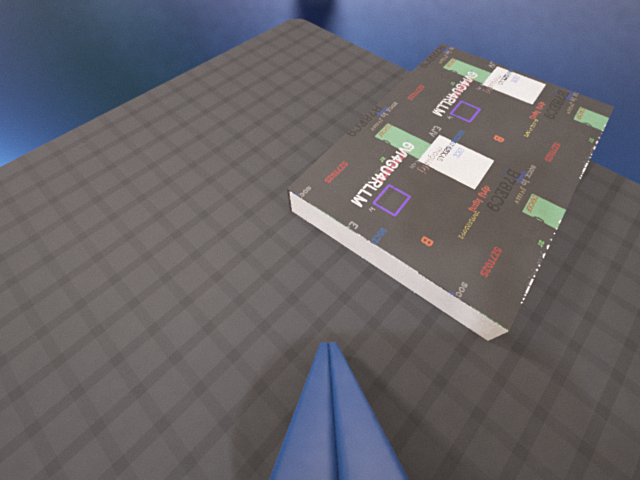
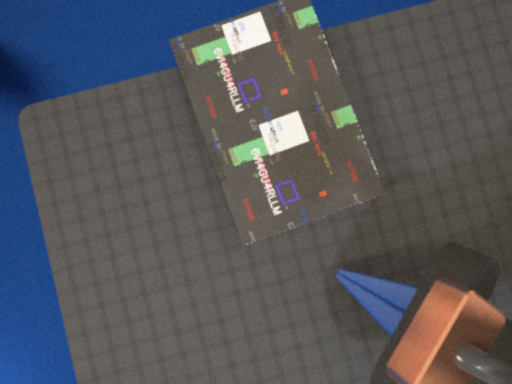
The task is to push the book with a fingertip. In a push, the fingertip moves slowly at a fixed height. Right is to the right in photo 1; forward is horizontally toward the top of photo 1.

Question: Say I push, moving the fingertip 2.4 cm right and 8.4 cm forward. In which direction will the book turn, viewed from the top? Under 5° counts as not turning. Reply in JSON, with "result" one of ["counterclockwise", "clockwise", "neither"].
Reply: {"result": "clockwise"}

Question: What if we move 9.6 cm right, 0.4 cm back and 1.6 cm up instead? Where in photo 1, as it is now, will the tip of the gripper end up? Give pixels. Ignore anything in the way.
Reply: [546, 354]

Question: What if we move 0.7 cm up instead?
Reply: [328, 347]
